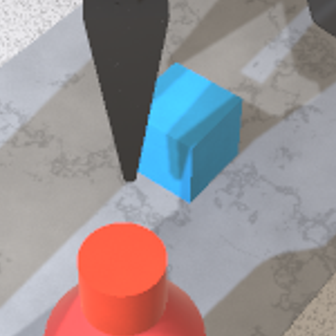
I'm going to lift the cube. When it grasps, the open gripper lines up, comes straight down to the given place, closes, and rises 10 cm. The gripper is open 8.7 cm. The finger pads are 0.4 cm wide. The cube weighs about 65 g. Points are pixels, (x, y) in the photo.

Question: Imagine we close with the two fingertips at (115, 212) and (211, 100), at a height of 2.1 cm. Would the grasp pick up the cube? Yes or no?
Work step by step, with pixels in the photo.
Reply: Way in: clear.
The fingers overlap it by 2.1 cm from their tips.
Width at the pads: 4.1 cm
Once gripped, the pads press on it about 5° from head-on.
Weight: about 65 g
Center of mass: (182, 132), 0.1 cm horizontally from the middle of where it's gripped
The pads can hold that.
Answer: Yes
